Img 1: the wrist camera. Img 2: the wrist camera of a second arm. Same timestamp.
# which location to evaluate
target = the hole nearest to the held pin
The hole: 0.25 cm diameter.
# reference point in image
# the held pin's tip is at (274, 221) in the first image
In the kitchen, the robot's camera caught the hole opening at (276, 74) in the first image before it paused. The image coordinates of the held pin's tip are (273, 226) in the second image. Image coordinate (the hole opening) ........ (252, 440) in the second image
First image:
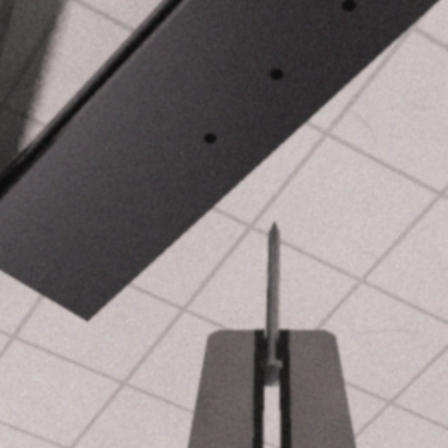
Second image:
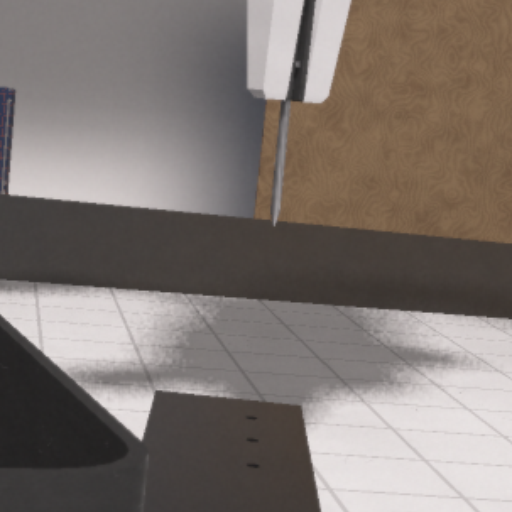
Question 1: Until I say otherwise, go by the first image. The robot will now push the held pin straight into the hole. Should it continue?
Yes. It's lined up and straight, so push it straight in.

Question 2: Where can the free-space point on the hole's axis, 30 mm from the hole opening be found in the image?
(276, 176)

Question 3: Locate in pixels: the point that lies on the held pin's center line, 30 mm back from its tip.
(271, 372)

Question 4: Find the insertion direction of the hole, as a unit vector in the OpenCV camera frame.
[0.00, -0.59, 0.81]

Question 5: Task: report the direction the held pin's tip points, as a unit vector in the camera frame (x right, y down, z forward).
[0.02, -0.58, 0.81]

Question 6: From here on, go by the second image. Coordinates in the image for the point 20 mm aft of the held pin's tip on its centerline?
(284, 119)

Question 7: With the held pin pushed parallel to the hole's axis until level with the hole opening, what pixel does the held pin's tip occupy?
(250, 439)

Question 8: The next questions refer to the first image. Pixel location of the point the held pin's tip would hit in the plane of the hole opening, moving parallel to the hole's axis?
(275, 72)
